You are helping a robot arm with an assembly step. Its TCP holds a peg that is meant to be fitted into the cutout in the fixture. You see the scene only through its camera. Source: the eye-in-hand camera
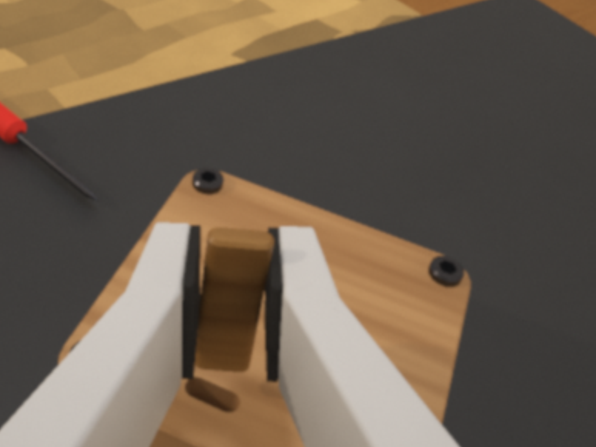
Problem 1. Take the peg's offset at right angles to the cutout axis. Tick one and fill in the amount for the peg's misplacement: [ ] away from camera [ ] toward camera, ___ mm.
Away from camera, 1.0 mm
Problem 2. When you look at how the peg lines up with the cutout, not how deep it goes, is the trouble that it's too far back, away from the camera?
Yes
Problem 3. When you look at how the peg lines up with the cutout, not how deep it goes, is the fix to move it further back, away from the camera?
No
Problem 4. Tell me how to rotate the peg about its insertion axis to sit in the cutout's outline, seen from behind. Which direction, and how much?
Clockwise, 21 degrees
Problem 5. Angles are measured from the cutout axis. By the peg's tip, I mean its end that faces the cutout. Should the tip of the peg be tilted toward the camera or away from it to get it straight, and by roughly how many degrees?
Toward the camera, 2°
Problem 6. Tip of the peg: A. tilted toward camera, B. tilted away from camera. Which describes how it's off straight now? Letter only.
B
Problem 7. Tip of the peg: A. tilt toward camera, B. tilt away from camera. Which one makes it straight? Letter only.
A
